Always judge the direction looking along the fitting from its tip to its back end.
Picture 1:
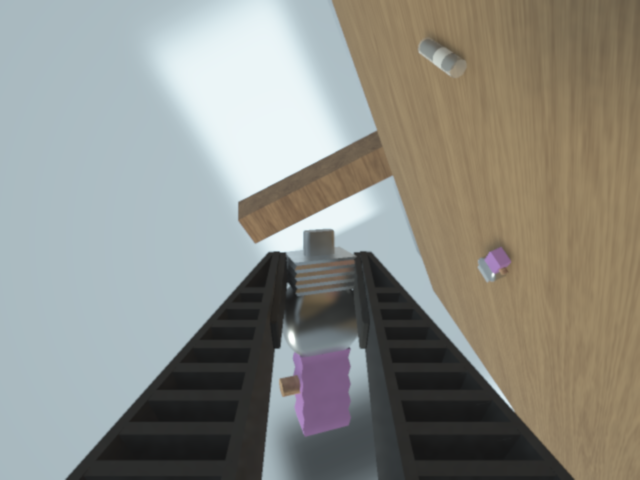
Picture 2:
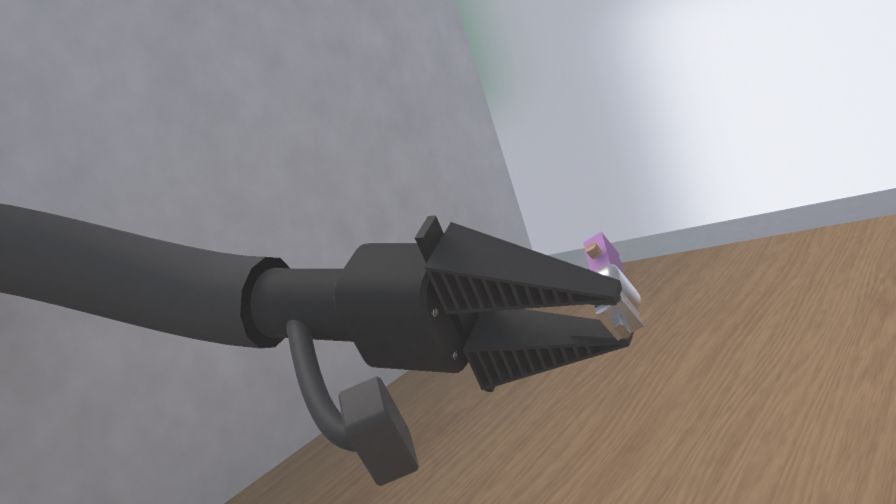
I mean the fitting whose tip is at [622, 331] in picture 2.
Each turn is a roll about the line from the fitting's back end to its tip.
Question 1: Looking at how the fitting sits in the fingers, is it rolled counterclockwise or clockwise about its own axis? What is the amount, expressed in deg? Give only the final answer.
counterclockwise, 18 degrees

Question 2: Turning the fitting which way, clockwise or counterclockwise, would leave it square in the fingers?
clockwise
